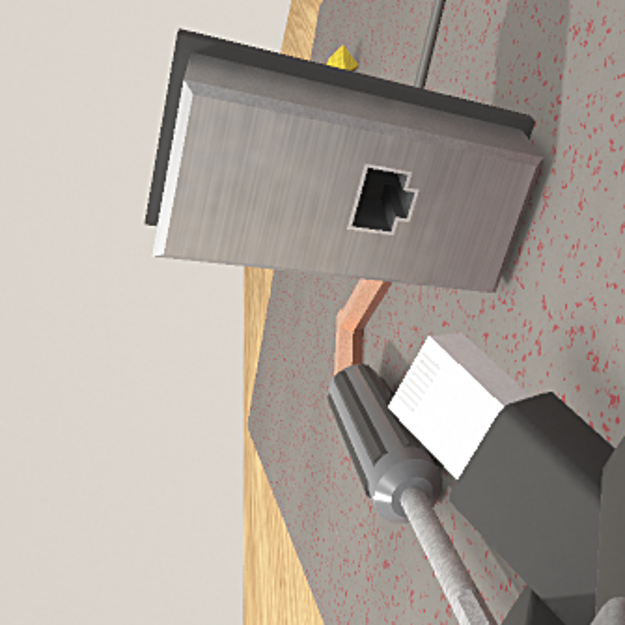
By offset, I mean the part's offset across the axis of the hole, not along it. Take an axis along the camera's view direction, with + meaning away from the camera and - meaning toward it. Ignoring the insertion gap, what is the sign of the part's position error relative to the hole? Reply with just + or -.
+

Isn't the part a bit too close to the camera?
No

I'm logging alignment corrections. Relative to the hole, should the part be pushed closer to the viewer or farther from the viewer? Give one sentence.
It should be pushed closer to the viewer.

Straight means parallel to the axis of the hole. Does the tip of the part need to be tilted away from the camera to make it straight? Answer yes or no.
yes

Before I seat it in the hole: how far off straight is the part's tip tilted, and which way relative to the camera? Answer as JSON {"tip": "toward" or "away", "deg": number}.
{"tip": "toward", "deg": 21}

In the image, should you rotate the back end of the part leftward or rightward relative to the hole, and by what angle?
Leftward, 25°

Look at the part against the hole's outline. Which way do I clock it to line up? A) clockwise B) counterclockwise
B

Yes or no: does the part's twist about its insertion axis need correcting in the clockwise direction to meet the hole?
No

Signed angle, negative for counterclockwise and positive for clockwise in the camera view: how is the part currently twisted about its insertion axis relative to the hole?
12°

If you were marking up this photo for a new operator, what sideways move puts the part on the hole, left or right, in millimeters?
Right, 1 mm

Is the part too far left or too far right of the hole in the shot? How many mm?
Left, 1 mm
